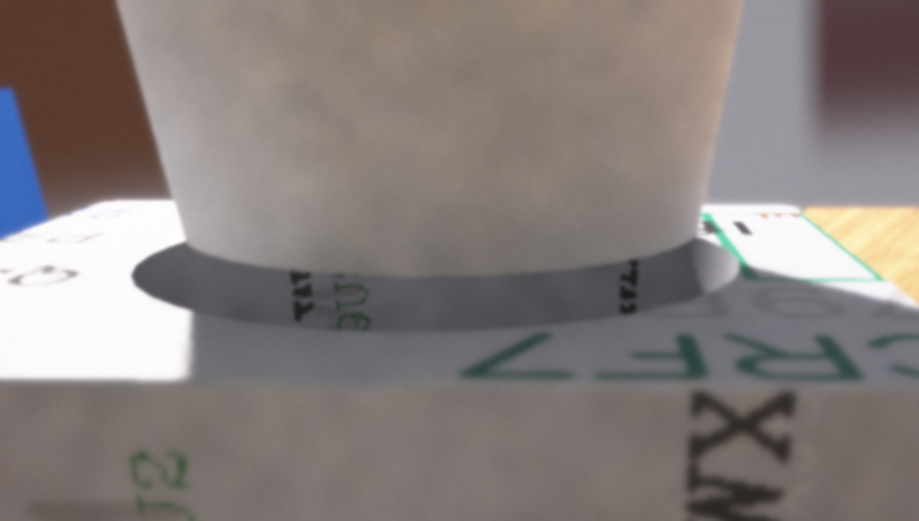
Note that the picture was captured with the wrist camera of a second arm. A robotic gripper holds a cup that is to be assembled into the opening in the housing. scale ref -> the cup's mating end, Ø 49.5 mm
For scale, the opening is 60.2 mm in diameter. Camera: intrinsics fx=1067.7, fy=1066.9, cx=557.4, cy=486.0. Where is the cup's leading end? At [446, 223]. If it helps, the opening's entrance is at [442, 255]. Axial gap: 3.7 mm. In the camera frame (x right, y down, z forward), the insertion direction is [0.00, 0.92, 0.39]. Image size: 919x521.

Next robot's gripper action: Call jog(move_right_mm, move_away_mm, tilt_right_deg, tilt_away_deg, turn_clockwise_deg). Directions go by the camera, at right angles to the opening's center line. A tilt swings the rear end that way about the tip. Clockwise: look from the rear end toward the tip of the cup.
jog(-0.5, 2.7, 0, 0, 0)
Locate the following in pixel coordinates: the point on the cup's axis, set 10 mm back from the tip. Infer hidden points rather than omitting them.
[442, 116]
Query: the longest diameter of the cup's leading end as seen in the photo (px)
513
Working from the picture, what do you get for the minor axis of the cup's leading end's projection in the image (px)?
87
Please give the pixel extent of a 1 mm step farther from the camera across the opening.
1.9
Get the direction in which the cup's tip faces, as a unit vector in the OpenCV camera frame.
[0.00, 0.92, 0.39]
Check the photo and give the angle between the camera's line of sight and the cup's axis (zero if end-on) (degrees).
81
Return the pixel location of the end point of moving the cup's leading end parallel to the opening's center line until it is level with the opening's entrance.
[447, 260]
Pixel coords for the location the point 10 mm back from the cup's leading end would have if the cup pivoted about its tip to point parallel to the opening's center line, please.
[442, 116]
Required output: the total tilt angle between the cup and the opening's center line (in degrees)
0
